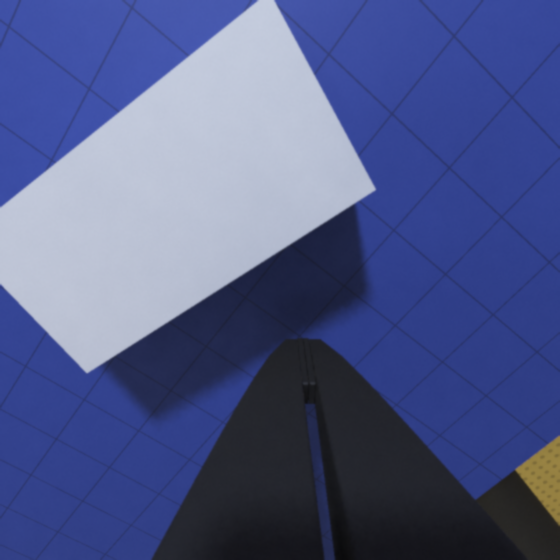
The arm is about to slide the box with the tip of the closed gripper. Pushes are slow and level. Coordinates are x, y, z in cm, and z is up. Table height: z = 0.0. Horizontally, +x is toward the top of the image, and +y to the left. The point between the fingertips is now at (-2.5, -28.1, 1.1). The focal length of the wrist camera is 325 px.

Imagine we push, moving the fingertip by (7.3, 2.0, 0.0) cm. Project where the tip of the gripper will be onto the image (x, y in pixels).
(254, 172)

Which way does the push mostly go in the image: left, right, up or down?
up

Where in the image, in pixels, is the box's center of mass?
(178, 210)

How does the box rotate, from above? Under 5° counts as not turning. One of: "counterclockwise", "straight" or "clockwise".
counterclockwise
